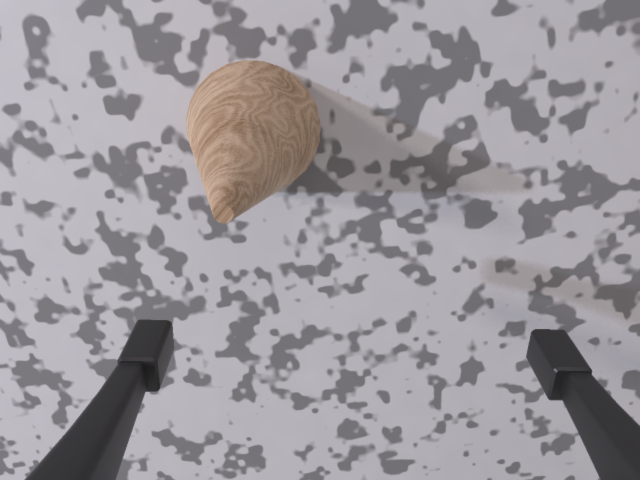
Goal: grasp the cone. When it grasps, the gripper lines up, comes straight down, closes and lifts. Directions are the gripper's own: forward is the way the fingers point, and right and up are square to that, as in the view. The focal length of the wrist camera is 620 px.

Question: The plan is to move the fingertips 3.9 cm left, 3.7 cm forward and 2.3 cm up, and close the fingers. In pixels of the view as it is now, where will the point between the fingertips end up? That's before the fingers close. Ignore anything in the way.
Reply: (194, 176)

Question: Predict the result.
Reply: It's held firmly, and lifts cleanly.
